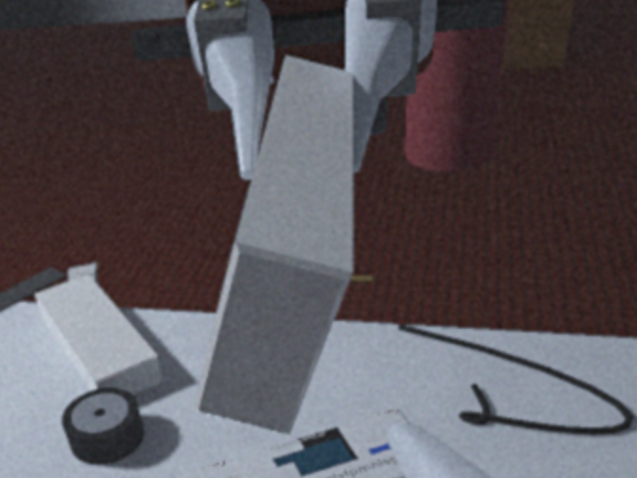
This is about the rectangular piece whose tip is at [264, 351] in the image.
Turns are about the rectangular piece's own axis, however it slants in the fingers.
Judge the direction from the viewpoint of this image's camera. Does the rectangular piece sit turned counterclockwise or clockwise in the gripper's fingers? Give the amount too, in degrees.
19° clockwise
